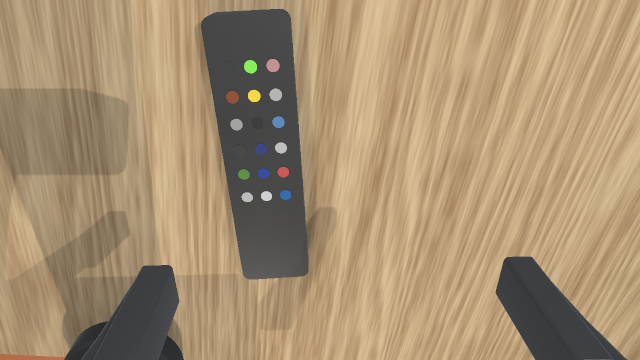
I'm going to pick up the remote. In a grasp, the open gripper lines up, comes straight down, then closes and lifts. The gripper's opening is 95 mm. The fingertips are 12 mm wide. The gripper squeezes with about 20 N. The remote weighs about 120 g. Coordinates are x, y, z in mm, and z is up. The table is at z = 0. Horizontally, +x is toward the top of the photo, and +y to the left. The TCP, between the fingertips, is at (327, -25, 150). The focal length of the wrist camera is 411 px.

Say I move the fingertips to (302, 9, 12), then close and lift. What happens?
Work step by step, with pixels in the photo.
Open fingertips: (187, 161) and (341, 159)
Their height above the table: 12 mm
Way in: clear.
The fingers overlap it by 7 mm from their tips.
Width at the pads: 45 mm
Once gripped, the pads press on it head-on.
Weight: about 120 g
Center of mass: (264, 160), 1 mm horizontally from the middle of where it's gripped
The pads can hold that.
Answer: It's held firmly, and lifts cleanly.

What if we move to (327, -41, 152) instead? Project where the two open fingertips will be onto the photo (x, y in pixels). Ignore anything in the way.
(229, 287) and (553, 278)

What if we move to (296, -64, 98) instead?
(309, 253) and (521, 248)

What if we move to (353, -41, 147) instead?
(223, 197) and (567, 191)
